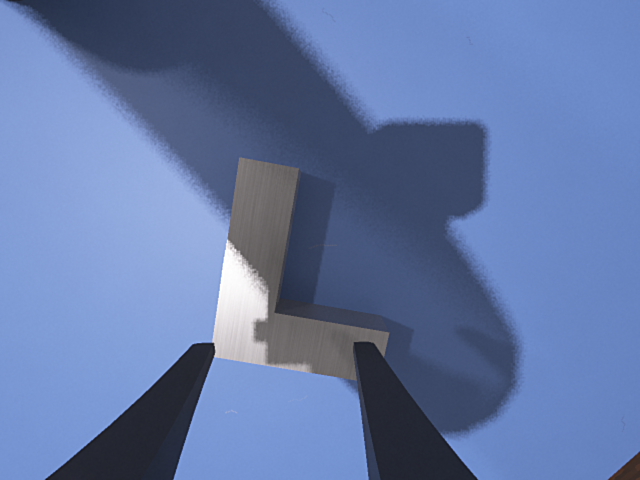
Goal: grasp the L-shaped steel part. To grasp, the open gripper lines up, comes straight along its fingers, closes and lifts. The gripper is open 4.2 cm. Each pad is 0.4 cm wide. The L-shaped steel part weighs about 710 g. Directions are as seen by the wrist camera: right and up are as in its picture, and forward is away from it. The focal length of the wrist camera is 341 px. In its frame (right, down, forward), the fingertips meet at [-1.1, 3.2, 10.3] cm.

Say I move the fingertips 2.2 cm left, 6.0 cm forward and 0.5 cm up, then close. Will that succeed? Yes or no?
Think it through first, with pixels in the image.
Open fingertips: [208, 297] and [295, 297]
Their height above the table: 1.8 cm
Way in: clear.
The fingers overlap it by 0.6 cm from their tips.
Width at the pads: 2.8 cm
Once gripped, the pads press on it about 10° from head-on.
Weight: about 710 g
Center of mass: [283, 290]
The pads can hold that.
Answer: Yes
